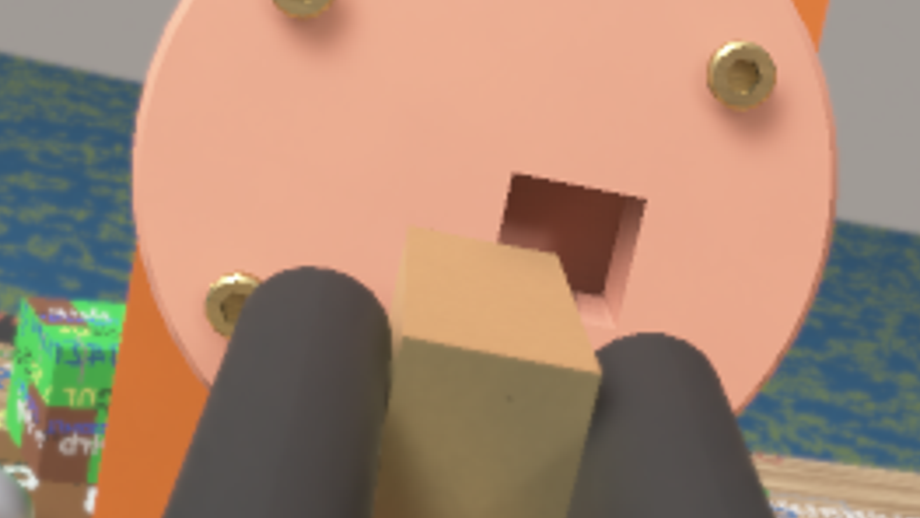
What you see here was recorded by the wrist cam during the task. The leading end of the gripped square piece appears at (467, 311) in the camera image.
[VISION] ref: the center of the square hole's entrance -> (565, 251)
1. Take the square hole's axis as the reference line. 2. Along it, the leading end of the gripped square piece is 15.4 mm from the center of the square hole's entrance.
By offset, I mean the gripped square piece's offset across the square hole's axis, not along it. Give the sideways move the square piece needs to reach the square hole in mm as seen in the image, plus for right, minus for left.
+9.4 mm
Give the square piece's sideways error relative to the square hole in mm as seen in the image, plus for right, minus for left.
-9.4 mm
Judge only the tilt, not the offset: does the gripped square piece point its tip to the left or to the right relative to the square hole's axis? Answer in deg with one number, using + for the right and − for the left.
0
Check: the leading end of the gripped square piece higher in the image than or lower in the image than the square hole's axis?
lower
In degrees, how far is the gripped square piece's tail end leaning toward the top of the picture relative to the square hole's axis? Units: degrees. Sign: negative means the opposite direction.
0
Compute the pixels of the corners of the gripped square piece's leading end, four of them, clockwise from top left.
(408, 225), (556, 254), (524, 395), (378, 367)
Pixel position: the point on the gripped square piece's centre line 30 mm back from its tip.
(480, 436)
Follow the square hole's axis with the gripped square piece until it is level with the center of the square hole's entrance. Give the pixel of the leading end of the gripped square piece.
(463, 266)
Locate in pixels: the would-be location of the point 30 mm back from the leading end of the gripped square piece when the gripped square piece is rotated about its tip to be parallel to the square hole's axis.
(478, 438)
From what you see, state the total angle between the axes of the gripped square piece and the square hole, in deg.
0°
